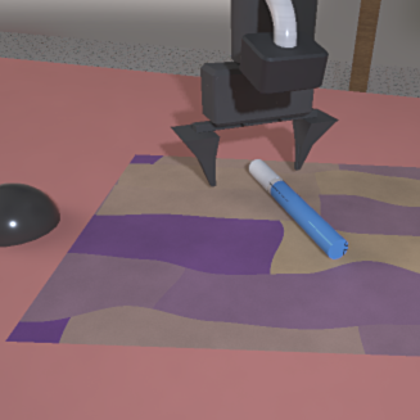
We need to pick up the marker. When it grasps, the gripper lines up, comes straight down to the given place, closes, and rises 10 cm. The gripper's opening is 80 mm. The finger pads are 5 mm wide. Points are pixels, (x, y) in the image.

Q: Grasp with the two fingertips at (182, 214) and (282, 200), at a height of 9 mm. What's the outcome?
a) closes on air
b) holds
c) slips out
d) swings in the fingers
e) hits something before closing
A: e
